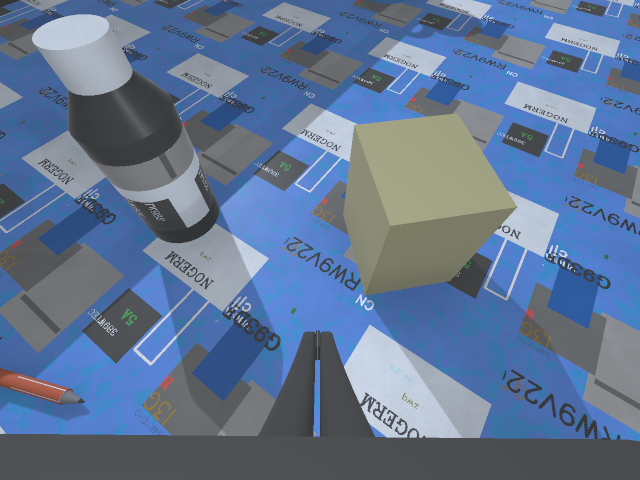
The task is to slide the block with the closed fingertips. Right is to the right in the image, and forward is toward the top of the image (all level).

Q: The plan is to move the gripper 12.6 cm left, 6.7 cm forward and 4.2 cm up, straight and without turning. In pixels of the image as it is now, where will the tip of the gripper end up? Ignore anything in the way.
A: (49, 168)

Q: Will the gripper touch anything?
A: No

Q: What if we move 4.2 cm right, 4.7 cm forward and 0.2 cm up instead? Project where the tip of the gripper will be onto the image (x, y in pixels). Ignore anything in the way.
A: (394, 249)

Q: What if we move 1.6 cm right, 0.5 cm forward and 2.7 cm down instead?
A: (346, 339)

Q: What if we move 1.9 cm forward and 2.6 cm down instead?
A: (318, 313)

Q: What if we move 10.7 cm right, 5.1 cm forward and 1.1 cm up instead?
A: (520, 234)

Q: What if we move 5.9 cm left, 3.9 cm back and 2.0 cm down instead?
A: (190, 432)

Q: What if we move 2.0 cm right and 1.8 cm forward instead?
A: (357, 300)

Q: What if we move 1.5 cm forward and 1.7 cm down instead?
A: (317, 316)

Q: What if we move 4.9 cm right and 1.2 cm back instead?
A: (424, 363)
